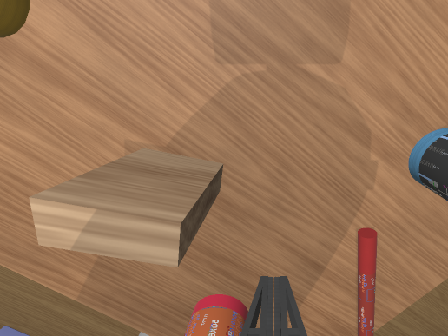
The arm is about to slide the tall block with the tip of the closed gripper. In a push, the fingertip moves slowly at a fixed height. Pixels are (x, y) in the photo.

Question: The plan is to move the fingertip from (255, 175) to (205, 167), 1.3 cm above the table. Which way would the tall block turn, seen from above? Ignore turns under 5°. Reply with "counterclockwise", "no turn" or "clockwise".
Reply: counterclockwise
